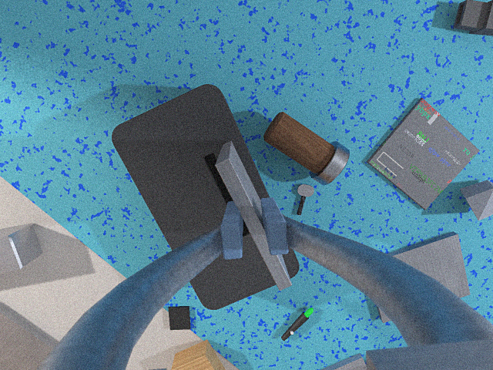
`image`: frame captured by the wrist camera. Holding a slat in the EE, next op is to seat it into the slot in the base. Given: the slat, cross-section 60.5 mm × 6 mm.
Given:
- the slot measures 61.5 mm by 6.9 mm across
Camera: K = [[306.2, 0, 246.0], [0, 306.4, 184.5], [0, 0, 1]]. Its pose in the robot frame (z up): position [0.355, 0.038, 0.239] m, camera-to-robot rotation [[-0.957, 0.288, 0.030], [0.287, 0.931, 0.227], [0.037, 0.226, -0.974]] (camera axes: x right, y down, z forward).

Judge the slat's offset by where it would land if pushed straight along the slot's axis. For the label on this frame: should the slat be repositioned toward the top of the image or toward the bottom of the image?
Bottom

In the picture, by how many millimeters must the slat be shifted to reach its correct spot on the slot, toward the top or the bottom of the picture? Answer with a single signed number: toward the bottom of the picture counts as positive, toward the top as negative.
+9.0 mm

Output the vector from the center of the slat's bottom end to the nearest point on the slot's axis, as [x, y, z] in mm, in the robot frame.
[14.6, 5.0, 0.0]

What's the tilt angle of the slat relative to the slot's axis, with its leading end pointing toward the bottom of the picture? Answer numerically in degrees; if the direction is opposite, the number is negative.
0

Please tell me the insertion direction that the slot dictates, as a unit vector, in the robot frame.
[0.00, 0.00, -1.00]

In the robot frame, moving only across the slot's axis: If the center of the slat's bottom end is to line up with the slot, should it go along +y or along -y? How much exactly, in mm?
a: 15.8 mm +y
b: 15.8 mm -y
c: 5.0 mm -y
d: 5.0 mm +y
d

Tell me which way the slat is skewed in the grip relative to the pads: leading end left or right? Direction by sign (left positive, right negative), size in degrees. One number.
1

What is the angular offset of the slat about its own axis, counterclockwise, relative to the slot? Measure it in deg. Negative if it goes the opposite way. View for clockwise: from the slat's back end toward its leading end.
1

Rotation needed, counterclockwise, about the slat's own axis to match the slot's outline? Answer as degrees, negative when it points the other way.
-1

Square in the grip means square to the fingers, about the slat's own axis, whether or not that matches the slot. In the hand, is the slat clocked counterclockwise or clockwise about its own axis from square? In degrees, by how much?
counterclockwise, 20°

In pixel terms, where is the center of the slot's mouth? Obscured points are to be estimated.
(228, 196)

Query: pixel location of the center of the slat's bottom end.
(247, 184)

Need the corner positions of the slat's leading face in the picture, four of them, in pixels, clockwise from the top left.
(222, 144), (231, 140), (270, 221), (262, 224)

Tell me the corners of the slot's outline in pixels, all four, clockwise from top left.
(203, 157), (213, 152), (252, 233), (243, 237)

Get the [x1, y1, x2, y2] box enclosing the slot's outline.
[203, 152, 252, 237]

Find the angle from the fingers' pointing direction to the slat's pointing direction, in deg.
5°

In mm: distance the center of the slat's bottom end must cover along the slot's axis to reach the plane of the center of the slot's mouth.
Hard to tell at this size: roughly 0 to 11 mm. A closer look would help.

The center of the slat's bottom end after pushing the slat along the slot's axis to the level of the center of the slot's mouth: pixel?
(247, 183)

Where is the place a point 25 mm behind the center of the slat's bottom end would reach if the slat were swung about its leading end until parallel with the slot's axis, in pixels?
(249, 193)

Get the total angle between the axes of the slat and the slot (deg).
0°
